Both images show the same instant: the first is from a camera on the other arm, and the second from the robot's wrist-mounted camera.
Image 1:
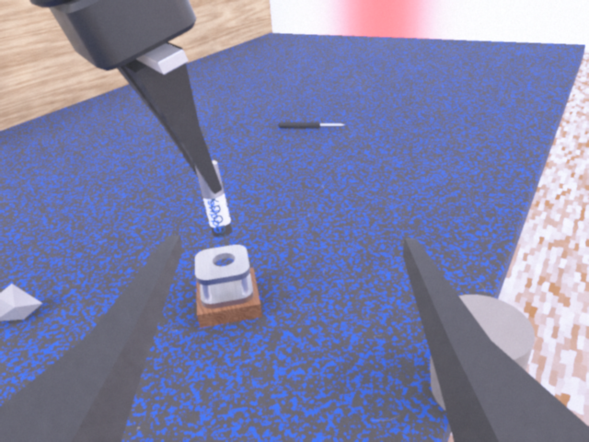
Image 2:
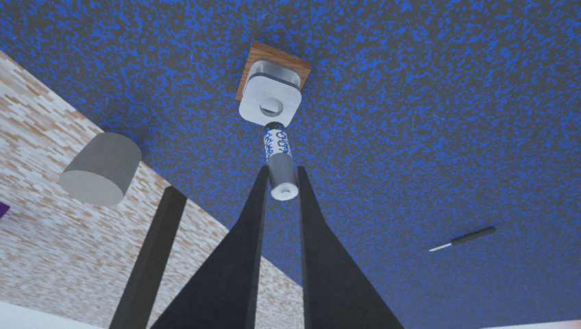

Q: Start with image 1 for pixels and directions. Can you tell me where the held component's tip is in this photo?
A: (222, 233)

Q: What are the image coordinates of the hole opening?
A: (223, 259)

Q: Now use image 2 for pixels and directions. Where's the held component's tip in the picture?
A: (273, 130)

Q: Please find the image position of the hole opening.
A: (271, 107)

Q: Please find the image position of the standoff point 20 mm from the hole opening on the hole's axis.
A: (270, 126)

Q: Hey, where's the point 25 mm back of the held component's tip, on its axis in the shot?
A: (279, 157)

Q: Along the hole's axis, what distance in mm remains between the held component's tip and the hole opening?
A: 19 mm

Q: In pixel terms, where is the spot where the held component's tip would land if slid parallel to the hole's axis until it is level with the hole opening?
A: (275, 111)

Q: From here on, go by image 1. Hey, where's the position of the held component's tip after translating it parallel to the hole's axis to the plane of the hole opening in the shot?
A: (226, 256)

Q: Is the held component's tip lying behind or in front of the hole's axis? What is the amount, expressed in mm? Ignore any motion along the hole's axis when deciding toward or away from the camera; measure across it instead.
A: 3 mm behind

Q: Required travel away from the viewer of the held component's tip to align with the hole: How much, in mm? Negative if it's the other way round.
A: -3

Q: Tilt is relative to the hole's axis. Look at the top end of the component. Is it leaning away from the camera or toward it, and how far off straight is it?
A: Away from the camera, 8 degrees

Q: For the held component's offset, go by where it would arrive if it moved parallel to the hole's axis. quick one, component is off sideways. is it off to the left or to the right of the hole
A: to the right

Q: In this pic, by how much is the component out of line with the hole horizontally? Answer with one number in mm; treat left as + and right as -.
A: -3 mm
